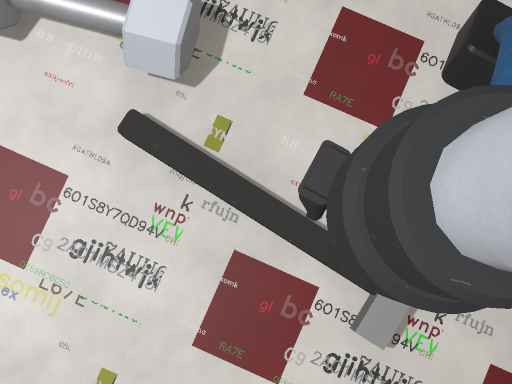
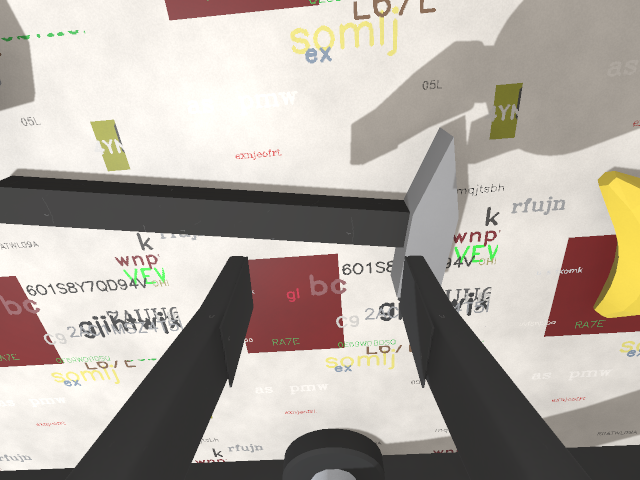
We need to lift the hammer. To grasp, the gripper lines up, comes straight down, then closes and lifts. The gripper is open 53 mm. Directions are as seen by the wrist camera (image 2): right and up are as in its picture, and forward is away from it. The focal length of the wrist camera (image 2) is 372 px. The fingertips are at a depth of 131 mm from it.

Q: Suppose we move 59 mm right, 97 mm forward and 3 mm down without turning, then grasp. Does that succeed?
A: Yes

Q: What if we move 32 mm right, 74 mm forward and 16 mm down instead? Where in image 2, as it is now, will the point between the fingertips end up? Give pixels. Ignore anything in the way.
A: [381, 295]

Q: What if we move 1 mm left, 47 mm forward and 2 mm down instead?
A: [322, 276]

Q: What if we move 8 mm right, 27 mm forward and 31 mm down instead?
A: [344, 347]

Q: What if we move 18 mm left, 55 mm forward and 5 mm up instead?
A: [288, 259]

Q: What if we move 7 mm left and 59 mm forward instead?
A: [311, 269]

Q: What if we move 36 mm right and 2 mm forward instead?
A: [426, 281]

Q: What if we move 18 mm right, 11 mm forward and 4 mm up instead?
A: [371, 268]
